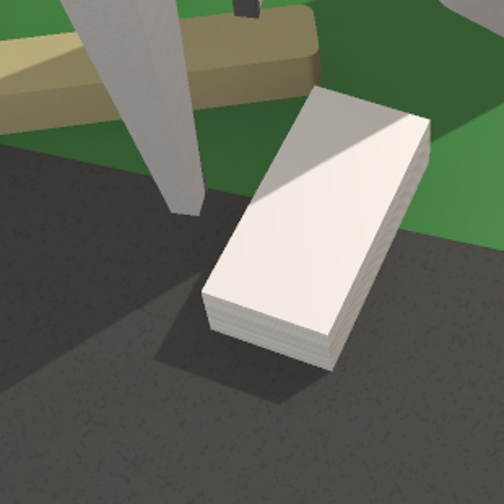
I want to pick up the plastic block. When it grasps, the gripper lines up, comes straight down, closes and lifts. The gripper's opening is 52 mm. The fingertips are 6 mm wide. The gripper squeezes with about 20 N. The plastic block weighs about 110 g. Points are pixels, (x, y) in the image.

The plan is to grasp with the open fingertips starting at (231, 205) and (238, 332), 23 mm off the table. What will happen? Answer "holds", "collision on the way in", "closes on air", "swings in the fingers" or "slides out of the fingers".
slides out of the fingers
